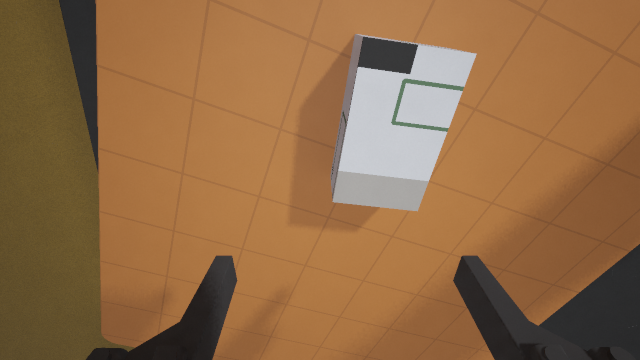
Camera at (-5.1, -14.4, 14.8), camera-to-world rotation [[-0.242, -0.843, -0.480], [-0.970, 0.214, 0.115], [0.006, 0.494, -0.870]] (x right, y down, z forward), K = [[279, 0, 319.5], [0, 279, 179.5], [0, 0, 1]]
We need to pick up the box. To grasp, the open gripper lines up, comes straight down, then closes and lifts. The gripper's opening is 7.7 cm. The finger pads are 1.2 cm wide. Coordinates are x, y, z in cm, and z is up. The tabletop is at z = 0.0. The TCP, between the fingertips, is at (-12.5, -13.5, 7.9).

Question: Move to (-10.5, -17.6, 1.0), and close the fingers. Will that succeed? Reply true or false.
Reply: true
